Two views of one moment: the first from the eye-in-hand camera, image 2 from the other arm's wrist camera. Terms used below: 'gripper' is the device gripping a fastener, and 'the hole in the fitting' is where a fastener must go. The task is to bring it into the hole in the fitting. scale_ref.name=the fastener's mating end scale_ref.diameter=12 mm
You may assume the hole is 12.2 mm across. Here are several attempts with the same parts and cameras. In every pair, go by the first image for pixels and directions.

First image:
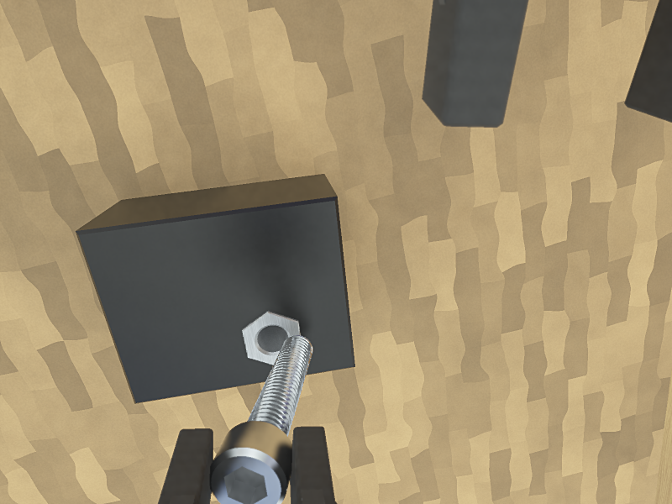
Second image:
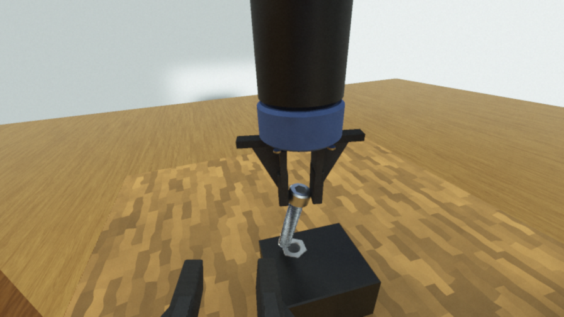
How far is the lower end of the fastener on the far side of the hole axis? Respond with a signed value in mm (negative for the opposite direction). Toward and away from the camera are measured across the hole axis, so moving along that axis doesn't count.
1
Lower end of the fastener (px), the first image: [297, 348]
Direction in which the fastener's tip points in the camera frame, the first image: [0.09, -0.24, 0.97]
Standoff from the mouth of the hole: 6 mm

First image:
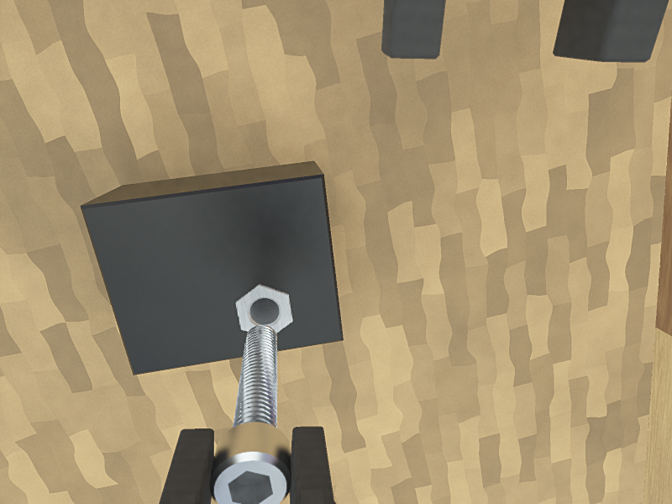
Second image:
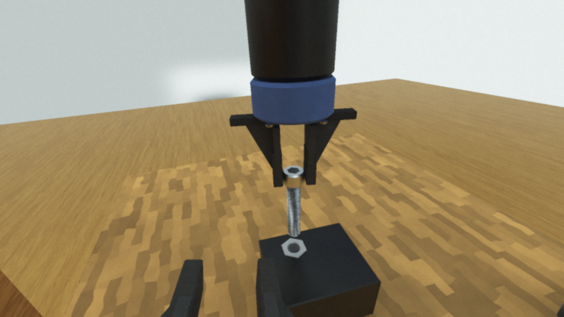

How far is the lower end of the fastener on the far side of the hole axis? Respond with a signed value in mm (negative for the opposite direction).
2
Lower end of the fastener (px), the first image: [261, 337]
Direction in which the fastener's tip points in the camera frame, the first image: [-0.13, -0.31, 0.94]
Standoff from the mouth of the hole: 17 mm

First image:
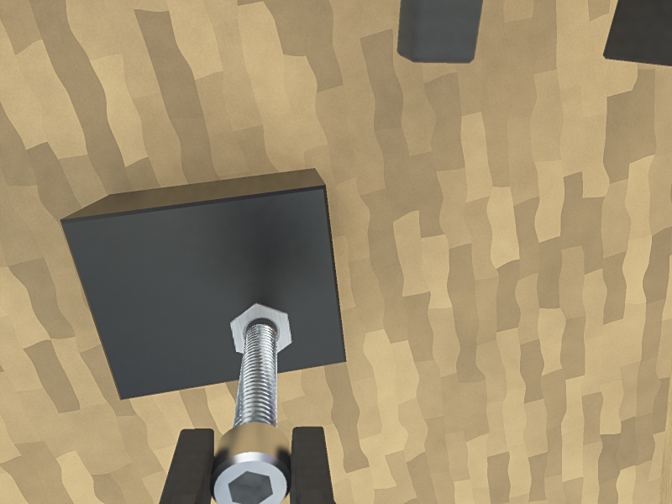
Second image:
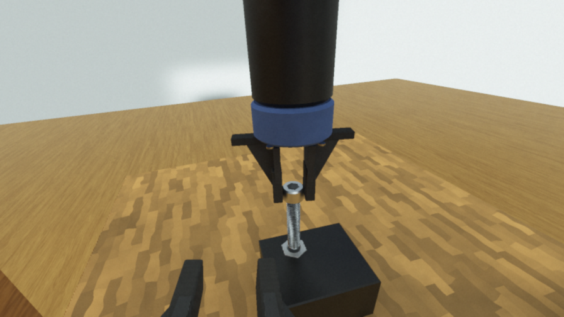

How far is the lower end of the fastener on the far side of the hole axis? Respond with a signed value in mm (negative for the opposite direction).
0
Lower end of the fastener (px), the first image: [261, 337]
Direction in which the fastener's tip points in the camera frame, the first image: [-0.13, -0.32, 0.94]
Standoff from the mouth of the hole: 3 mm

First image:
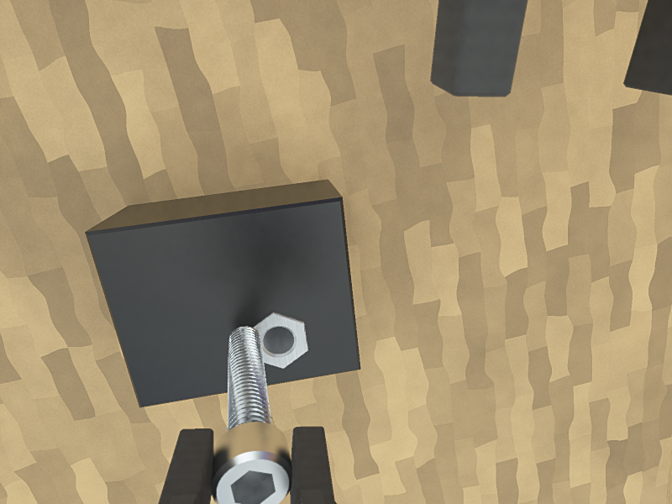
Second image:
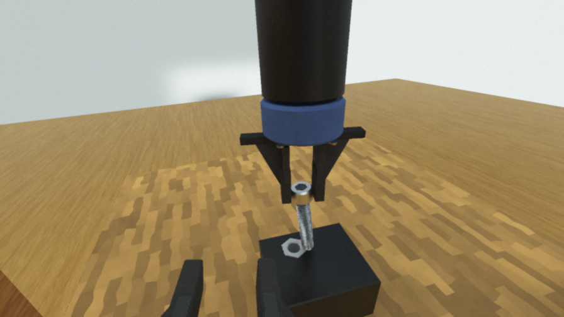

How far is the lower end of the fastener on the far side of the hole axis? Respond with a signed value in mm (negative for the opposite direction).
-3
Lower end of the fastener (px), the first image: [244, 339]
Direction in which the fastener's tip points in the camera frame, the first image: [-0.23, -0.30, 0.92]
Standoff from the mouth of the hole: 5 mm

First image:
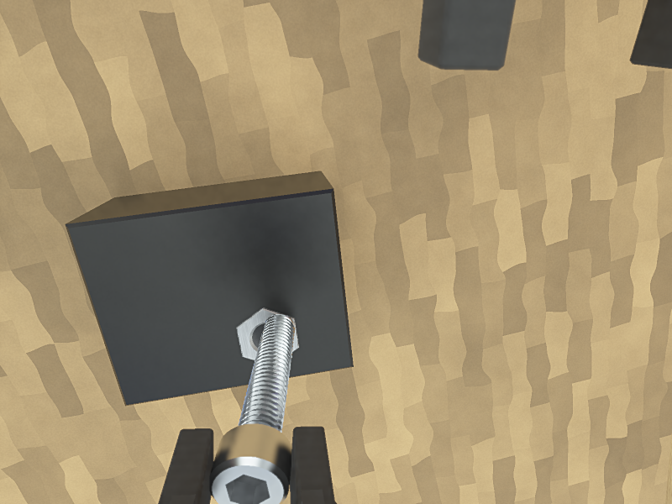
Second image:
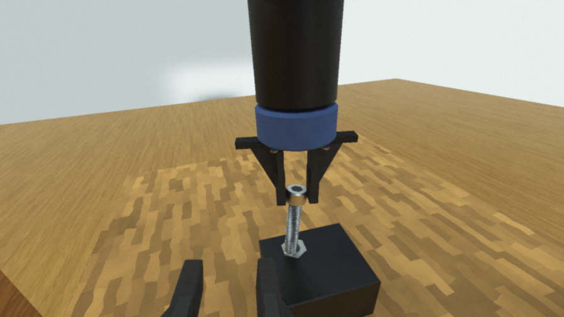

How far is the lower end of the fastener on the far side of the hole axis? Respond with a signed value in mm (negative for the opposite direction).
-5
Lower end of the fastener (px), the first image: [279, 326]
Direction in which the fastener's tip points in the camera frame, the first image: [-0.02, -0.39, 0.92]
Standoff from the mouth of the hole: 1 mm
